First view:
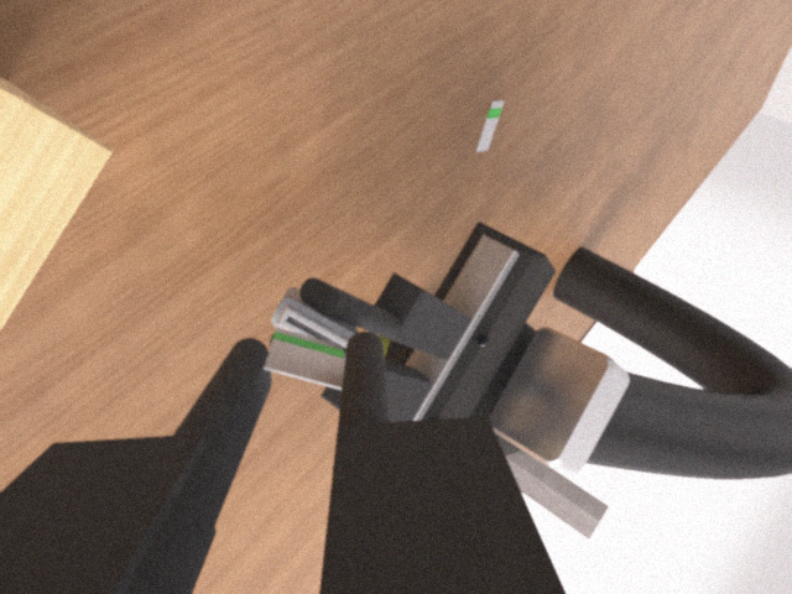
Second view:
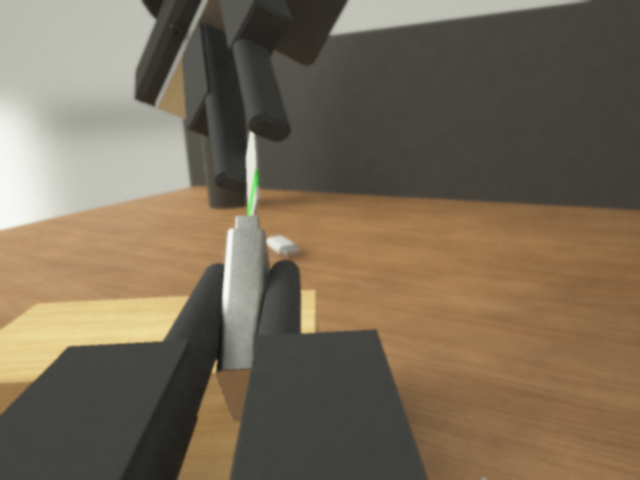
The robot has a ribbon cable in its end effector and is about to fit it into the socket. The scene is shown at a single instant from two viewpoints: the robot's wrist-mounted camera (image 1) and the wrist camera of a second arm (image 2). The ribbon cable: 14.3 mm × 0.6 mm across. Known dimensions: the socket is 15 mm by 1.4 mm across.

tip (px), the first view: (309, 338)
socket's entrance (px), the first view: (317, 335)
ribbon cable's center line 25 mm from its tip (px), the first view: (307, 371)
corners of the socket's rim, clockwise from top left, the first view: (289, 315), (348, 348), (344, 354), (285, 321)
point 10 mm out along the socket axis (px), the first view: (317, 342)
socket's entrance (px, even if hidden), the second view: (252, 242)
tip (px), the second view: (253, 220)
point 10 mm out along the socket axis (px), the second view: (253, 210)
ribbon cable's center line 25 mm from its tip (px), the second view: (250, 150)
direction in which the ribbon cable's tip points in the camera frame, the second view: [0.12, 0.77, -0.63]
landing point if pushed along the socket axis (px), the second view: (252, 248)
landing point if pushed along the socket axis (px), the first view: (309, 331)
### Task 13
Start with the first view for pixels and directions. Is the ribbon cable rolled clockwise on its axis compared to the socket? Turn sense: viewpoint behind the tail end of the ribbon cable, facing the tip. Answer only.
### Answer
no
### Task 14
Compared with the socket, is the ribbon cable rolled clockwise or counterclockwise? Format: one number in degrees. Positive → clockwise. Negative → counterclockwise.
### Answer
-14
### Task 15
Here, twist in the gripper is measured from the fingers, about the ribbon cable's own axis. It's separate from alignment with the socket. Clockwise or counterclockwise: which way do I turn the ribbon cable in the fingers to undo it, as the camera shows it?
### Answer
counterclockwise
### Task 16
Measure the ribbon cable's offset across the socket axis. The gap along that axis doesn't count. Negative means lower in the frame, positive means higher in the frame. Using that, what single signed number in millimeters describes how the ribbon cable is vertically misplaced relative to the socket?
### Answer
+1 mm
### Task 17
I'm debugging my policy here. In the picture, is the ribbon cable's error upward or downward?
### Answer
Upward
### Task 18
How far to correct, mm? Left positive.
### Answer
-2 mm
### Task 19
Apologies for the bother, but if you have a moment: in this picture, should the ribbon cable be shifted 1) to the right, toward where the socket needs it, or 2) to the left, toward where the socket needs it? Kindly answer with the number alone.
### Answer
1
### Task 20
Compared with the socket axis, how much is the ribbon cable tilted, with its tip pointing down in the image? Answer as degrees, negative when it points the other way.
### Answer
-4
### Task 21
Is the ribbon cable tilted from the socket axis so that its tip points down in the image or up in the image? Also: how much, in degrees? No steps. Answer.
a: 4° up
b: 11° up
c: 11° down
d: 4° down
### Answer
a
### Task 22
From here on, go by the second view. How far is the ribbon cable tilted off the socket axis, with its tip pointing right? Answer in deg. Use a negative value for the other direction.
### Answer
4
